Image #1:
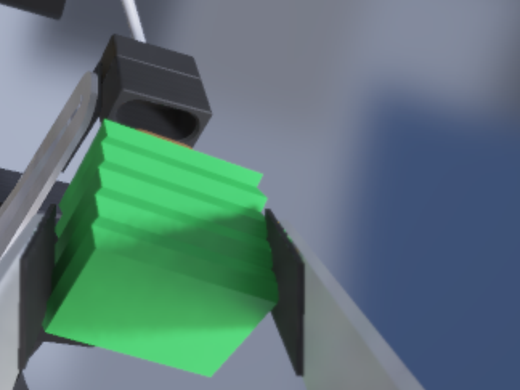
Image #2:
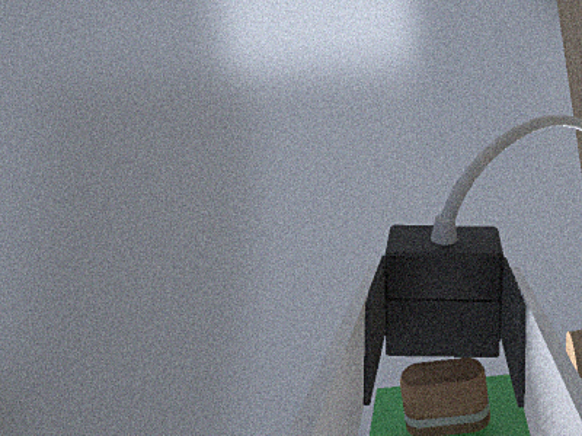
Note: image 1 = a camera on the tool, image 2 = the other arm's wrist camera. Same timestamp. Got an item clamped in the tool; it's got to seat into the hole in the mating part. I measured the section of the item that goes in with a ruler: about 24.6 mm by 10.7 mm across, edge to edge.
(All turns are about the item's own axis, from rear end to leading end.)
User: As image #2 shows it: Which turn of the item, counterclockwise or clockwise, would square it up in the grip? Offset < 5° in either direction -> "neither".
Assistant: Clockwise
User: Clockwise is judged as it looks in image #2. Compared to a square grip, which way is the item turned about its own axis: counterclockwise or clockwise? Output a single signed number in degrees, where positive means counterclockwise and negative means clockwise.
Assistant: 23
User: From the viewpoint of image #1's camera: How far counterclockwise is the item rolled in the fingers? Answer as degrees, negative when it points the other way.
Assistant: -23
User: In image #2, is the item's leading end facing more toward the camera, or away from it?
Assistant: Toward
